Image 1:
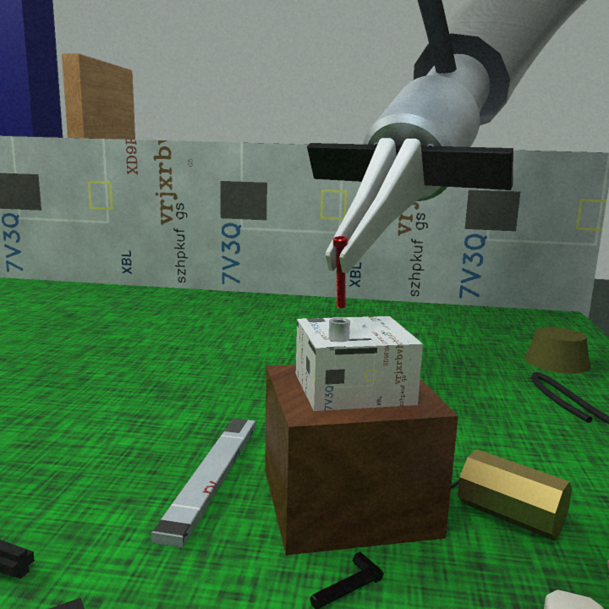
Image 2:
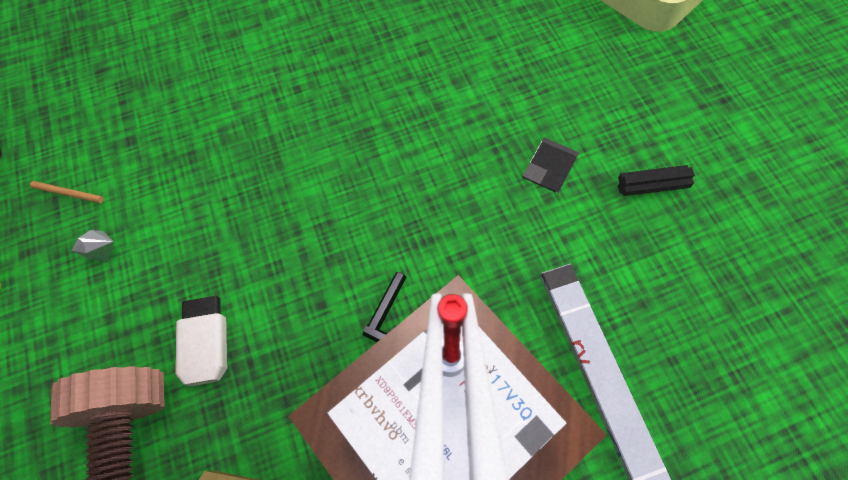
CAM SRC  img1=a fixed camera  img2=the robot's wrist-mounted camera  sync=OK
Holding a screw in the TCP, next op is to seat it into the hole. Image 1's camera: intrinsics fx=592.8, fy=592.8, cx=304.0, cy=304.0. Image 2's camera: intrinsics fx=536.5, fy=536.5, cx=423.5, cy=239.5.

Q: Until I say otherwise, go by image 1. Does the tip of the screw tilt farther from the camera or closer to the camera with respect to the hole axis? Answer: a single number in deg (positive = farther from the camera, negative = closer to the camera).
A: 7

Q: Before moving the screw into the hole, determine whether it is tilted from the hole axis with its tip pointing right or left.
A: right

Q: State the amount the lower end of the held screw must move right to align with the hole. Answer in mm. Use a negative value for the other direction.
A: -0.5

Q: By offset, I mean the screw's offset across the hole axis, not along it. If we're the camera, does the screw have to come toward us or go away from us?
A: toward us

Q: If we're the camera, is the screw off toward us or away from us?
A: away from us

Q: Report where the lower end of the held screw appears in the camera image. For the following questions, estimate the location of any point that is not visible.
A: x=341, y=306

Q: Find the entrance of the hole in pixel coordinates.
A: x=339, y=320

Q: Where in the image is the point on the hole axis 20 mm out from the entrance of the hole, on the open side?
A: x=341, y=283

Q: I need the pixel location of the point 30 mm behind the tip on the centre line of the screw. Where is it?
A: x=340, y=252

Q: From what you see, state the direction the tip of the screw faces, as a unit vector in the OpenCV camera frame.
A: [0.03, 0.93, 0.37]

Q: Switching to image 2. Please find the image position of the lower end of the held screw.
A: x=451, y=356

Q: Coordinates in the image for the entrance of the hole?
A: x=450, y=354

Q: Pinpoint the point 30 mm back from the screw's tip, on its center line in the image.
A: x=452, y=319

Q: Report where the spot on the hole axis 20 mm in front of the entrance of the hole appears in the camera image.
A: x=451, y=341

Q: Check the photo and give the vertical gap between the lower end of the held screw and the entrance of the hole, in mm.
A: 7.2 mm

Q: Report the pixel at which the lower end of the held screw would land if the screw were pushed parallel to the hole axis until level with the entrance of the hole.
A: x=451, y=360

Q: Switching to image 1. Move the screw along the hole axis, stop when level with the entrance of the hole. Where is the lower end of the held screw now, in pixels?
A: x=340, y=319
